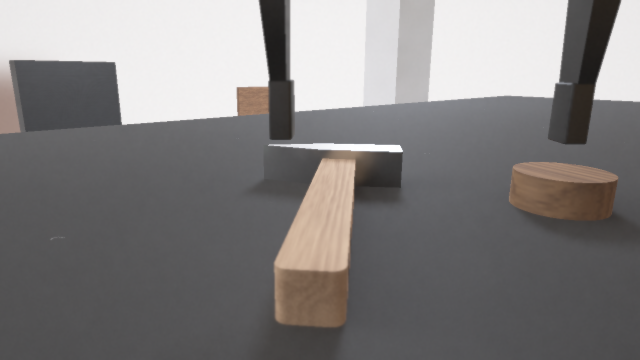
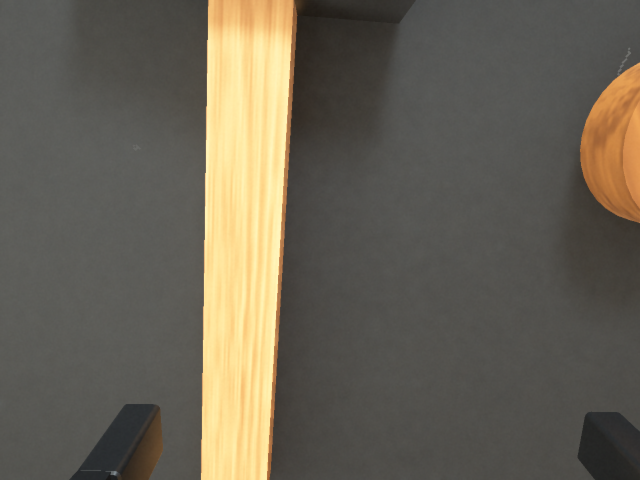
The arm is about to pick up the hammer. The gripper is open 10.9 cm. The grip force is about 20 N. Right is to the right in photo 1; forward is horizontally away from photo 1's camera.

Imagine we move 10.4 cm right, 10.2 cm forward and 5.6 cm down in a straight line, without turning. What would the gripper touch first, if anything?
The cylinder
